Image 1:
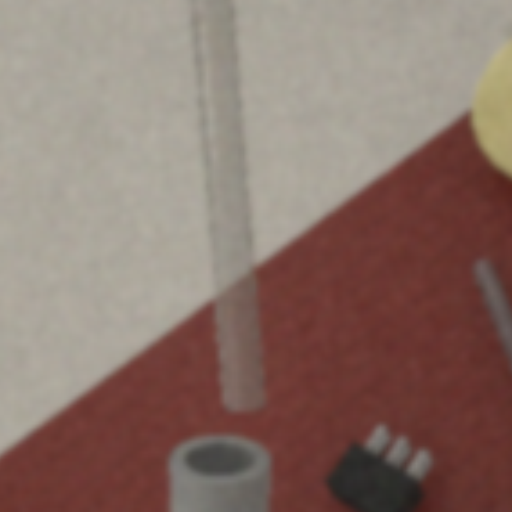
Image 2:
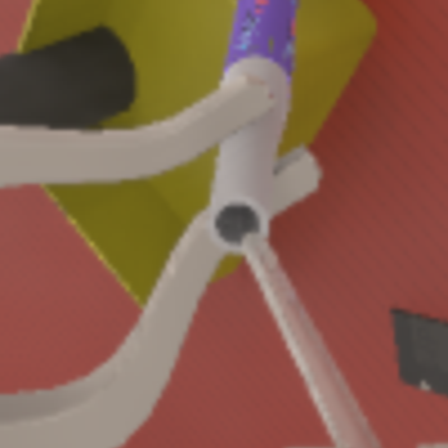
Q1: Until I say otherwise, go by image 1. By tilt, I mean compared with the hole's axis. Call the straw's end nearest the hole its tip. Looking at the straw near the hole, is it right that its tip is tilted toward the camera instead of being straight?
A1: Yes

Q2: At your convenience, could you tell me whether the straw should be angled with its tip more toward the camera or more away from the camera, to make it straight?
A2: Away

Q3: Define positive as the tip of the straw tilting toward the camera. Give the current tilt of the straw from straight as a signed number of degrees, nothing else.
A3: 13

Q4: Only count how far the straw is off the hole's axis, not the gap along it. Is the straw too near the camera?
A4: No

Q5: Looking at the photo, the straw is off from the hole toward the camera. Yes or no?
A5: No

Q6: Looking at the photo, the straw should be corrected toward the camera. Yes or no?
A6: Yes

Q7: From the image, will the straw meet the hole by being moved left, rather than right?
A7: Yes

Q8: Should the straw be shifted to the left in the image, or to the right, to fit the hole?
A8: It should be shifted to the left.

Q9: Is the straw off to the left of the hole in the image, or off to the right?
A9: It's off to the right.

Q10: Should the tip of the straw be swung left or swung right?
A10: It should be swung left.

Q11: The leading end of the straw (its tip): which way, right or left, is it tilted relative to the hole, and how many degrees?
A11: Right, 5°

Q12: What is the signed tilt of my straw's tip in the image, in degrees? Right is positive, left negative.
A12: 5°
